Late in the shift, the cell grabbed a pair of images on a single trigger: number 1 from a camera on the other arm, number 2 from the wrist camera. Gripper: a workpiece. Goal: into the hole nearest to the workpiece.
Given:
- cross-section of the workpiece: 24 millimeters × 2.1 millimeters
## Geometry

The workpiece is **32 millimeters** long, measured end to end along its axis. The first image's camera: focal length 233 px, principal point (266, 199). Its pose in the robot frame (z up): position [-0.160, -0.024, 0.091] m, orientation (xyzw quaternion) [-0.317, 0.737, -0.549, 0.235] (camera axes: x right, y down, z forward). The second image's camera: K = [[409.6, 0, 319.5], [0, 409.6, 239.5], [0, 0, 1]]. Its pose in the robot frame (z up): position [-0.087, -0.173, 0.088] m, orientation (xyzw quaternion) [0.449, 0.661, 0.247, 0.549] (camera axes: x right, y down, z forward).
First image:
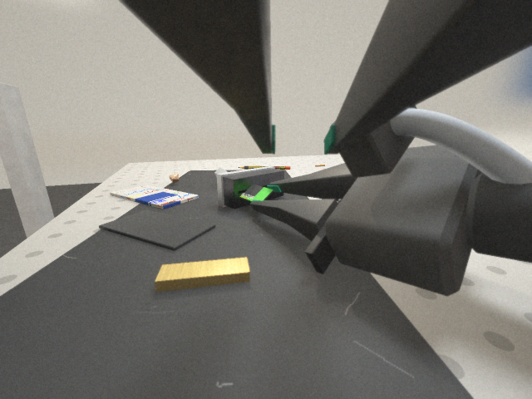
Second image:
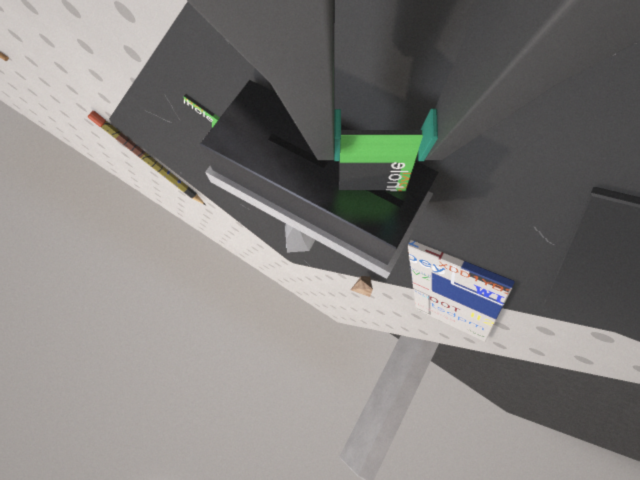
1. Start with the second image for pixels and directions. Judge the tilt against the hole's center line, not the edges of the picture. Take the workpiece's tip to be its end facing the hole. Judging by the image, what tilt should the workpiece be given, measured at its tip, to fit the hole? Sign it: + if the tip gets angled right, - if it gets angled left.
-2°
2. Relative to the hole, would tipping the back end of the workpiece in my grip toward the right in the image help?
Yes
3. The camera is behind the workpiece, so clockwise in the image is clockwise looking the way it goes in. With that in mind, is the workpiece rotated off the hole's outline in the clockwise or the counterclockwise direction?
It's rotated off in the counterclockwise direction.
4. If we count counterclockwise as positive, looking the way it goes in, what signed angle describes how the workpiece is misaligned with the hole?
29°
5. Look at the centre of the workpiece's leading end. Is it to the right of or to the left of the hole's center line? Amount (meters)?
0.0000 m
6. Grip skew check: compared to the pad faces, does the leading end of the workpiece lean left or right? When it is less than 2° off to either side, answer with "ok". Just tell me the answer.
ok
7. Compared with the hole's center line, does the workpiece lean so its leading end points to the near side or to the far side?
near side
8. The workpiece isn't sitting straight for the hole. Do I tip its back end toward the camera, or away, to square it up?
Toward
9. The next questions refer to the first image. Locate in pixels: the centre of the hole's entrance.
(246, 190)
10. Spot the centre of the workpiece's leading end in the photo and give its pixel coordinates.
(246, 190)
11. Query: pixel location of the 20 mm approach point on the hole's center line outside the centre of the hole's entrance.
(257, 194)
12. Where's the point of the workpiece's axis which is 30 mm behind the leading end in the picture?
(265, 196)
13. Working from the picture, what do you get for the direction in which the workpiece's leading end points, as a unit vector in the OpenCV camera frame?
[-0.73, -0.25, 0.64]
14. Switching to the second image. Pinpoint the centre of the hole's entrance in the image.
(371, 188)
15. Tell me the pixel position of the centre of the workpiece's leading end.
(372, 187)
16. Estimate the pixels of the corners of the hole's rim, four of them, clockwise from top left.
(344, 170), (404, 201), (400, 207), (340, 176)
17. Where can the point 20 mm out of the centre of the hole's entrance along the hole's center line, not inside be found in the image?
(379, 161)
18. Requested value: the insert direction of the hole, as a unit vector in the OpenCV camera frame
[0.01, 0.32, 0.95]
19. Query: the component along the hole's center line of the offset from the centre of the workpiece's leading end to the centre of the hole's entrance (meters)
0.0005 m
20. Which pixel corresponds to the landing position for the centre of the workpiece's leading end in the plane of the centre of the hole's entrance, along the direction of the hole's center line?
(371, 188)
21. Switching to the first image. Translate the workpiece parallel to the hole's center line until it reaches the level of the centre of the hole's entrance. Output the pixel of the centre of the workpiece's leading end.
(246, 190)
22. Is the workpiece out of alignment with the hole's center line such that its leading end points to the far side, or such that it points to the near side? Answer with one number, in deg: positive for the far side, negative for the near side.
-4
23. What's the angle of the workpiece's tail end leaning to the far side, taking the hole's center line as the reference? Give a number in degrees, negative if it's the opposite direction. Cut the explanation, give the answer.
4
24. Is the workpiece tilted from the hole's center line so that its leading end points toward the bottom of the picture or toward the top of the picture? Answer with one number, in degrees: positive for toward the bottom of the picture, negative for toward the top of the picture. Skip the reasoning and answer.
-1
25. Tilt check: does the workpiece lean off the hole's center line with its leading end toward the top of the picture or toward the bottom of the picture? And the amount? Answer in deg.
up, 1°
